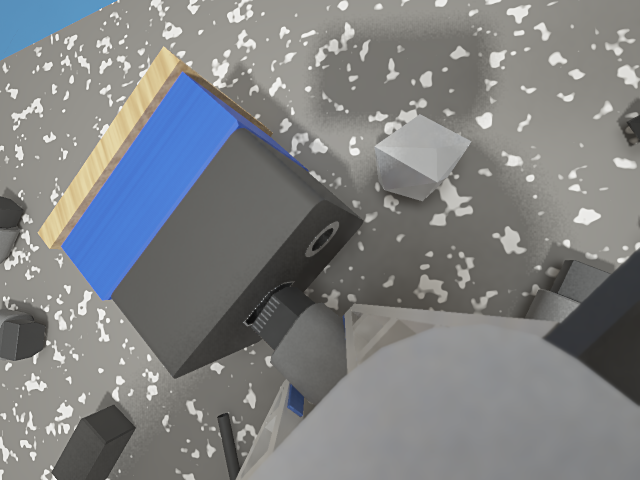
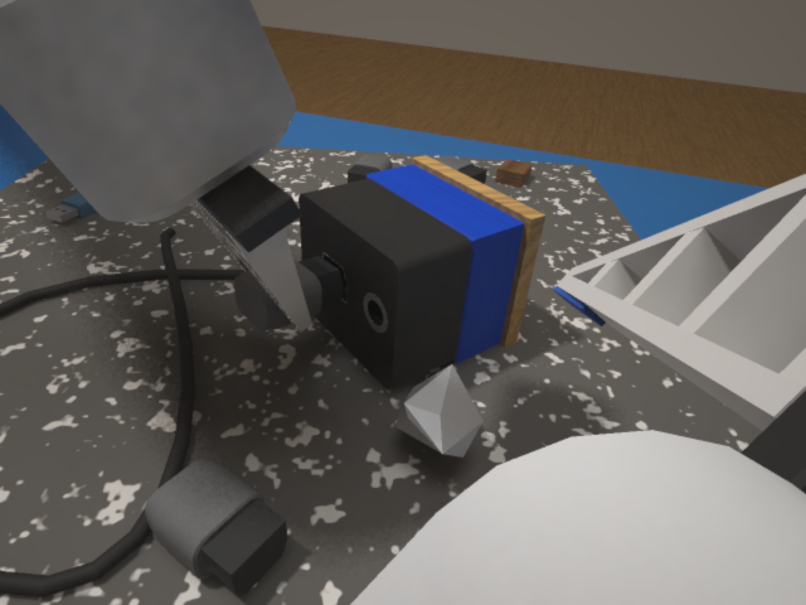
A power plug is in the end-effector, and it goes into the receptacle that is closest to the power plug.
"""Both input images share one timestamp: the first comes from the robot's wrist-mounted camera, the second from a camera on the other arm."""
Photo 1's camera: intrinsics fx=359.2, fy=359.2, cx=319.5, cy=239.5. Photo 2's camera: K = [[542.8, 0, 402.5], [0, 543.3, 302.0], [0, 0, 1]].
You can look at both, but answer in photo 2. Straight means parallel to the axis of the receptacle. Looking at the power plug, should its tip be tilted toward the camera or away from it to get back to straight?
toward
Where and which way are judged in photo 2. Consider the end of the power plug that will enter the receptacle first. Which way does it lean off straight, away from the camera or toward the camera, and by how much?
Away from the camera, 8°
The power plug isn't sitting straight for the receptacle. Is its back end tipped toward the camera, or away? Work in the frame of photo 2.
Toward
